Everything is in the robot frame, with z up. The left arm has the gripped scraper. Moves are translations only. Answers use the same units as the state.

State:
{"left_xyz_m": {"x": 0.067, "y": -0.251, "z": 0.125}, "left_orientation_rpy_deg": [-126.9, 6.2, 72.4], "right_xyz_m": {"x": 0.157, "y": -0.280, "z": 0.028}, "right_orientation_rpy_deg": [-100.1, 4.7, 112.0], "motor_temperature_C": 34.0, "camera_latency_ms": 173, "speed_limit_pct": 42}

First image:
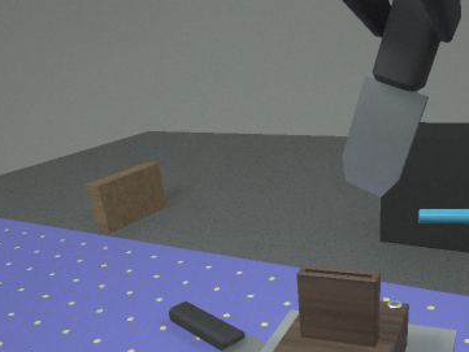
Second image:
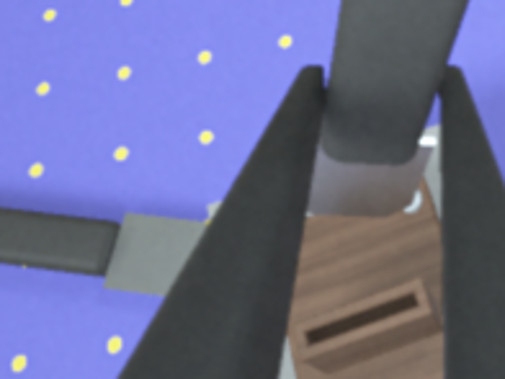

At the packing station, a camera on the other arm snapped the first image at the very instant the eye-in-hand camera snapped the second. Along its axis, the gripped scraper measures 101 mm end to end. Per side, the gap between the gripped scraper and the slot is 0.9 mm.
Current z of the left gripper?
0.125 m

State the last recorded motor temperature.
34.0 C
